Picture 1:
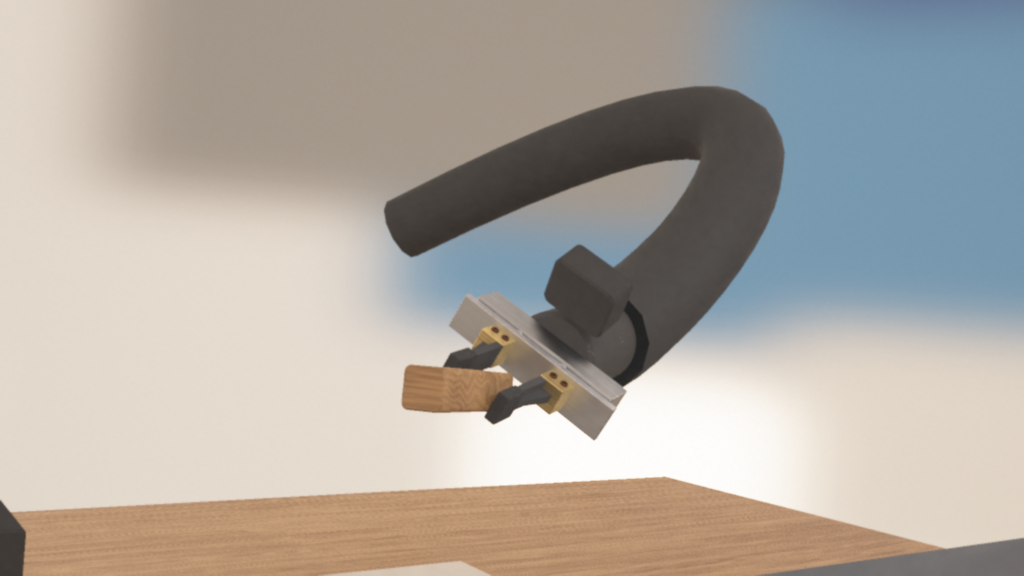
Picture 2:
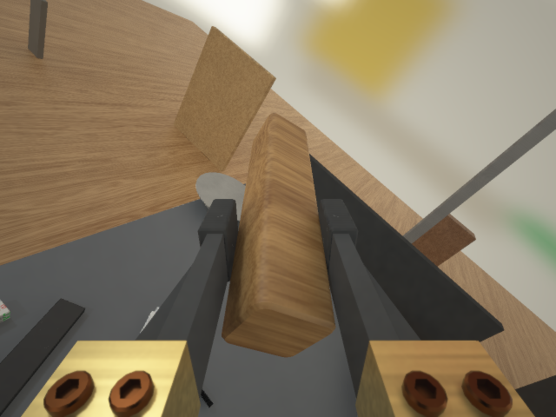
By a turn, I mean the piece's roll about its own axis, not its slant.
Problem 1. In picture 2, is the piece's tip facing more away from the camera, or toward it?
Away
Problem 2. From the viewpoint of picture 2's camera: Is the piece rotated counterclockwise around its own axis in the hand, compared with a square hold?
No
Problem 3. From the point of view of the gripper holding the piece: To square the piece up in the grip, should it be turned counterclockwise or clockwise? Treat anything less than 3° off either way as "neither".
Counterclockwise
